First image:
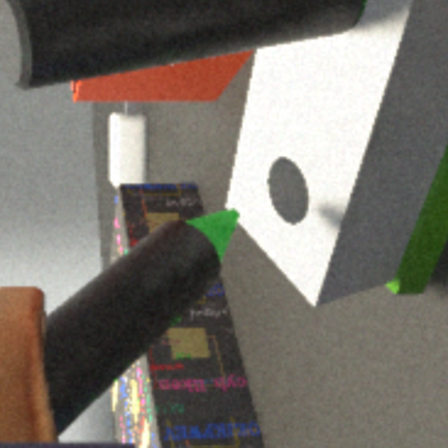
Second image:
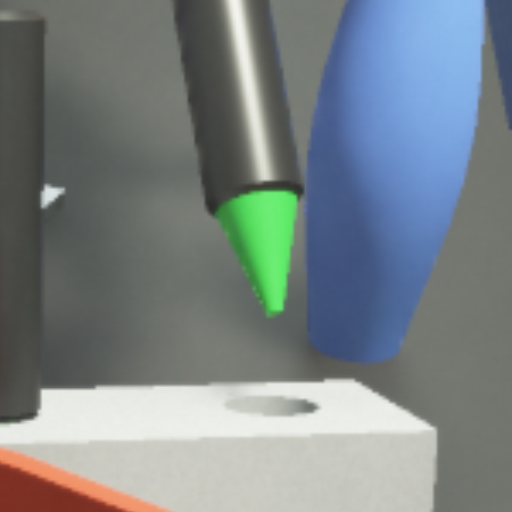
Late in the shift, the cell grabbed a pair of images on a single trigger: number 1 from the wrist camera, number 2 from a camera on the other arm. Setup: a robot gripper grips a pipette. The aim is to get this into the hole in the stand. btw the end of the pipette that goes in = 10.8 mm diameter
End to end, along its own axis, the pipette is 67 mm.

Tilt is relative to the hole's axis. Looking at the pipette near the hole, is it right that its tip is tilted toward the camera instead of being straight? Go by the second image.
Yes
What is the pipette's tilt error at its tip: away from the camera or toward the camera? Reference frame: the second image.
The tip is off by 27° toward the camera.
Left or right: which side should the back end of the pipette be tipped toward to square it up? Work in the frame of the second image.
Right
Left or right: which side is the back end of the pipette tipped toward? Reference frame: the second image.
Left
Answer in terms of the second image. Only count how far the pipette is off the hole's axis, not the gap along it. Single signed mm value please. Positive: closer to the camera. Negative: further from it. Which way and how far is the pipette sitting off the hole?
-1.9
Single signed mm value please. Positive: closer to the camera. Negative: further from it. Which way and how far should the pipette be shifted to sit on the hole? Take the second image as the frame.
1.9
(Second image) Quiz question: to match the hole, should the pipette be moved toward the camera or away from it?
Toward it
